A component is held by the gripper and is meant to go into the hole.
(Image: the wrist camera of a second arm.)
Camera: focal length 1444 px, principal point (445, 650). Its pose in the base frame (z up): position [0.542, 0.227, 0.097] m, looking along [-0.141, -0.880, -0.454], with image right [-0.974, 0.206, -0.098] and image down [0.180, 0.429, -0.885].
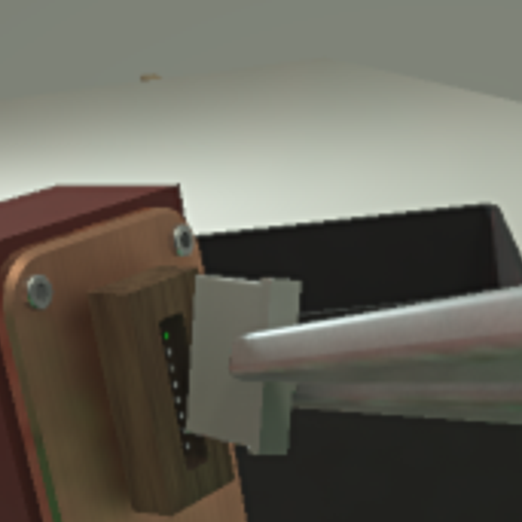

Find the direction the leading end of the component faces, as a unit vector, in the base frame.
[0.58, -0.81, 0.00]
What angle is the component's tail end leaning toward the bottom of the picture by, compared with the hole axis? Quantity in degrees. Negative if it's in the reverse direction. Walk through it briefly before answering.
Leading end at (203, 354)
10 mm back along its center line: (246, 362)
If it were straight, that would be at (256, 358)
The difference has a component of 5.2 px toward the bottom of the picture
At about 7.01 px/mm, that's 5.2 / 7.01 = 0.7 mm
Its tail end leans asin(0.7 / 10) = 4° that way, so its leading end points toward the top of the picture
Answer: 4
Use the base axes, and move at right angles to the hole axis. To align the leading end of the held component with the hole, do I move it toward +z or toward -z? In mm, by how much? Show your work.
Move toward the bottom of the picture ≈ 5.8 mm, along [0.23, 0.25, -0.94]
Move further from the camera ≈ 1.2 mm, along [-0.63, -0.70, -0.34]
z: 5.8 × -0.94 + 1.2 × -0.34 = -5.9 mm
Answer: -z, 5.9 mm
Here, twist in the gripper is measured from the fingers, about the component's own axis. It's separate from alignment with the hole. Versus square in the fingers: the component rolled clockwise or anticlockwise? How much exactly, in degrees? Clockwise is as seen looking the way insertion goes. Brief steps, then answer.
Across its leading end, its midline runs from (198, 432) to (208, 275)
Square in the fingers, that would run from (179, 428) to (226, 281)
So it's rolled about 18° anticlockwise
Answer: anticlockwise, 18°
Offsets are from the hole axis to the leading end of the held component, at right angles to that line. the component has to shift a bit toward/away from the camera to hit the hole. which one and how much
away, 1.2 mm
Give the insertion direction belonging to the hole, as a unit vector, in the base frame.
[0.74, -0.67, 0.00]
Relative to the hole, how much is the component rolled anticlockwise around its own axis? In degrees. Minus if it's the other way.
-17
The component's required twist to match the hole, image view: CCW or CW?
CCW
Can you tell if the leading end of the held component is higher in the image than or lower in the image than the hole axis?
higher
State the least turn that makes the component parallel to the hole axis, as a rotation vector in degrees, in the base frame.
[0, 0, 12]
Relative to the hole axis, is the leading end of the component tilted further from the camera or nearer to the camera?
further
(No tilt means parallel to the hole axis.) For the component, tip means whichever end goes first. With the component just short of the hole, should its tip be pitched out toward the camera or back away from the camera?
Out toward the camera
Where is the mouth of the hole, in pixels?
(184, 392)
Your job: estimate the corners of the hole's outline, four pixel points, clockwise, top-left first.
(158, 320), (182, 310), (209, 460), (187, 472)
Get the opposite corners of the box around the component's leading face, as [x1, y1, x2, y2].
[184, 274, 221, 432]
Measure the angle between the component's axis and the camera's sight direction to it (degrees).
39°
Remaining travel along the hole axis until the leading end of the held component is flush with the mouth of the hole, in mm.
4.2 mm
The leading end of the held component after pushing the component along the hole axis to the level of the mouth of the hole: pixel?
(181, 353)
